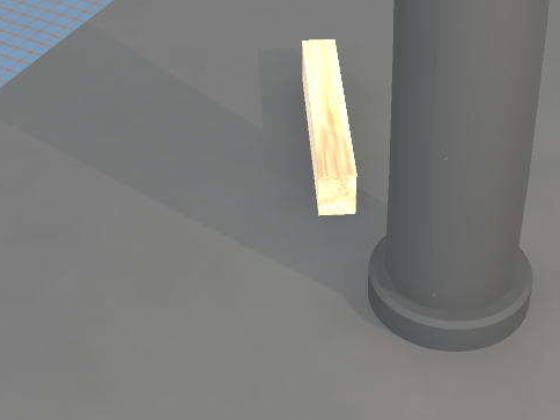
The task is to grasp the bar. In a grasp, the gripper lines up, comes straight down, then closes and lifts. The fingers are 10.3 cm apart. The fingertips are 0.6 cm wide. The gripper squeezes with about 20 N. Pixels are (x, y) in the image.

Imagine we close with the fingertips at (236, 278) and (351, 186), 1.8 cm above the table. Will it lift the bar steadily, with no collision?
No
